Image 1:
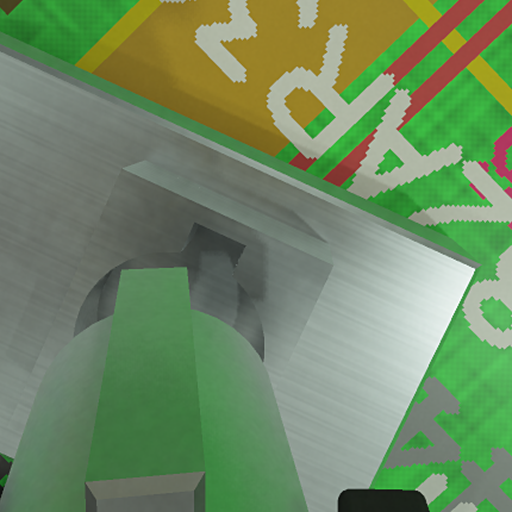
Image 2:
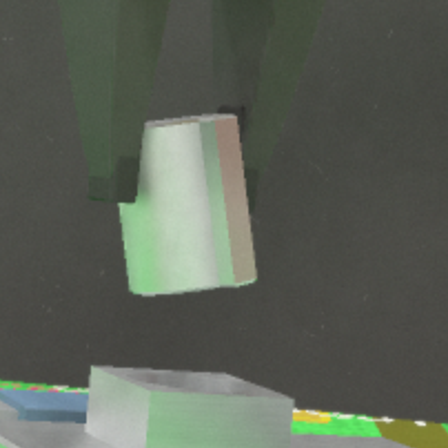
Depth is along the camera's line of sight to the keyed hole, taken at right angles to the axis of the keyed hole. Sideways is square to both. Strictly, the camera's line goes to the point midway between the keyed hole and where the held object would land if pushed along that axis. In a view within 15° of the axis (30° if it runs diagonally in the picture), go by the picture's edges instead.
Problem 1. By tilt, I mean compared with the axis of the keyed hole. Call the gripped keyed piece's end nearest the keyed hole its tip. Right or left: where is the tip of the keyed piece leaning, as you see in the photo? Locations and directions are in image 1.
left
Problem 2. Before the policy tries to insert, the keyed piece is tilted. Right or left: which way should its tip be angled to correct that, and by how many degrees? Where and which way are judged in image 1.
Right, 13 degrees
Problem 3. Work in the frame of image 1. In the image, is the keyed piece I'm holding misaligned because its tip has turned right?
No
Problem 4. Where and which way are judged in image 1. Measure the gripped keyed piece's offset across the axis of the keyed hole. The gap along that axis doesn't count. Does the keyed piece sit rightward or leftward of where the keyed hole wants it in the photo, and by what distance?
Rightward, 2 mm
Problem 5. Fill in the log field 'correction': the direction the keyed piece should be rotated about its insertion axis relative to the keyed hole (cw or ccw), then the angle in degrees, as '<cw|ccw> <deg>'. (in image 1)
cw 24
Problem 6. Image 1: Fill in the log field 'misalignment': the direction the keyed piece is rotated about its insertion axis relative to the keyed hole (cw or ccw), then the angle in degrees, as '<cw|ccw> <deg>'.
ccw 24
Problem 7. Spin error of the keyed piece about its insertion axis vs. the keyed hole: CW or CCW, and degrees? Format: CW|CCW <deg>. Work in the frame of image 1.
CCW 24
